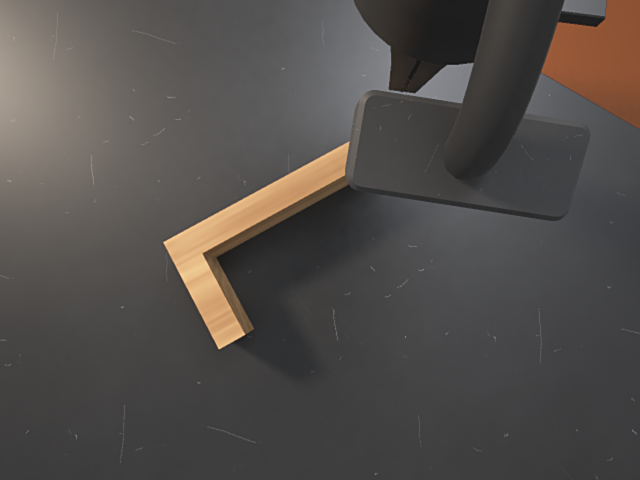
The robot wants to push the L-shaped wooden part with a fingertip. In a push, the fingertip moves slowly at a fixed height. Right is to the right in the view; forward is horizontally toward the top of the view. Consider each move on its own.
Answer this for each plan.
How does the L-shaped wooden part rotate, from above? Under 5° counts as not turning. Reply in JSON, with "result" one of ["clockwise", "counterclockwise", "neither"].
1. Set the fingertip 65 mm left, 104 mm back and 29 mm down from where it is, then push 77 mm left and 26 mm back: {"result": "clockwise"}
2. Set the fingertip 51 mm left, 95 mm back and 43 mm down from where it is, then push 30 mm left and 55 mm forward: {"result": "counterclockwise"}
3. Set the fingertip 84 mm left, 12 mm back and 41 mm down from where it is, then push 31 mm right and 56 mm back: {"result": "clockwise"}
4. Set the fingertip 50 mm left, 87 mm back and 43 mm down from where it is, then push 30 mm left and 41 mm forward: {"result": "counterclockwise"}
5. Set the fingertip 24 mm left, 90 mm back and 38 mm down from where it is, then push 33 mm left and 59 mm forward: {"result": "counterclockwise"}
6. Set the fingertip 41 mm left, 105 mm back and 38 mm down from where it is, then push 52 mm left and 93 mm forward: {"result": "counterclockwise"}
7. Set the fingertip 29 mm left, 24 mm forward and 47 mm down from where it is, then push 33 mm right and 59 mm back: {"result": "clockwise"}
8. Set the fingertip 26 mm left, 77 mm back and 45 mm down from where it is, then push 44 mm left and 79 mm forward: {"result": "counterclockwise"}
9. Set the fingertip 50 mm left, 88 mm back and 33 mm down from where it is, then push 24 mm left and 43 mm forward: {"result": "counterclockwise"}
